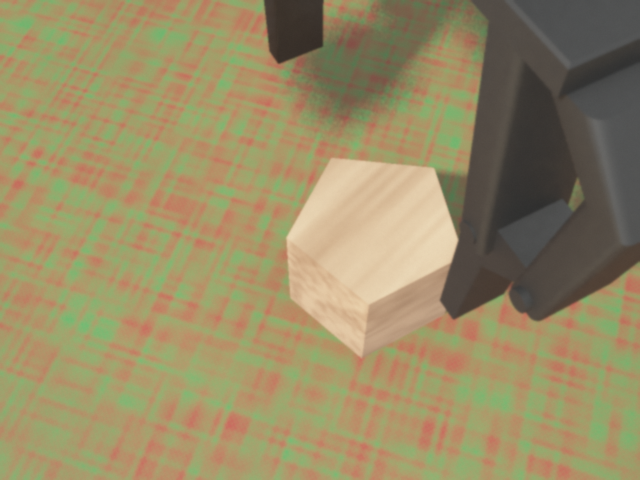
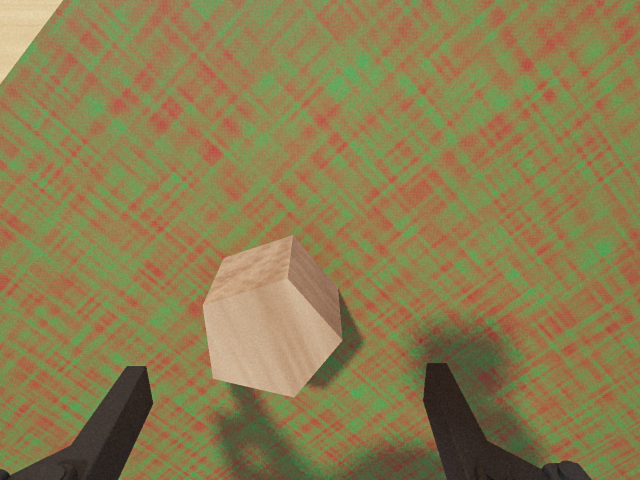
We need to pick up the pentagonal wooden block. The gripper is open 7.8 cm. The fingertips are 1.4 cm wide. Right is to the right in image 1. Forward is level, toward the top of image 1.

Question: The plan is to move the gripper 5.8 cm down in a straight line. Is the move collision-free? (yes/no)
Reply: no
